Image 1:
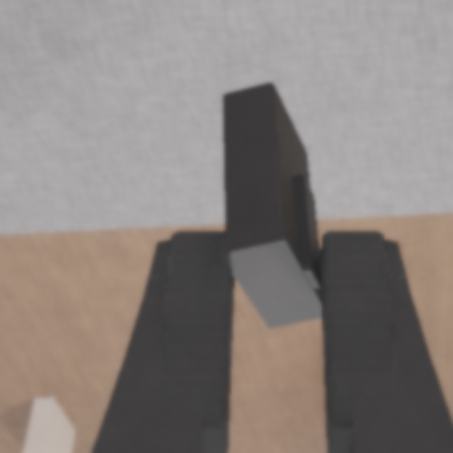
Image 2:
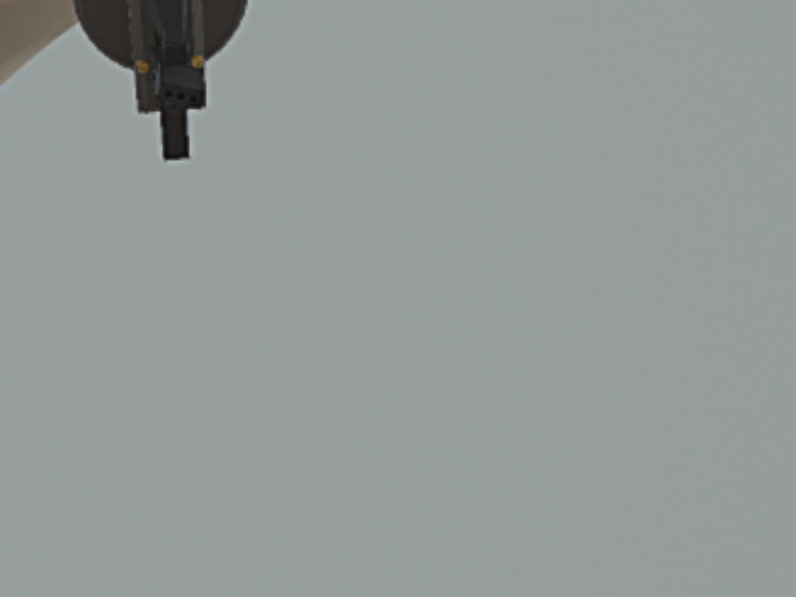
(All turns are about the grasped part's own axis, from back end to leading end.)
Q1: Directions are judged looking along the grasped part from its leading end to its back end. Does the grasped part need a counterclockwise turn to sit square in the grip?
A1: yes
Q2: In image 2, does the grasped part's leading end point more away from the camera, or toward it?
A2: toward
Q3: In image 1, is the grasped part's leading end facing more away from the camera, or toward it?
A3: away
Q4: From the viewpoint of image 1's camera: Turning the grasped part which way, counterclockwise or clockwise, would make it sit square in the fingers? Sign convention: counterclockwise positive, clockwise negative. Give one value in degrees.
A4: -17
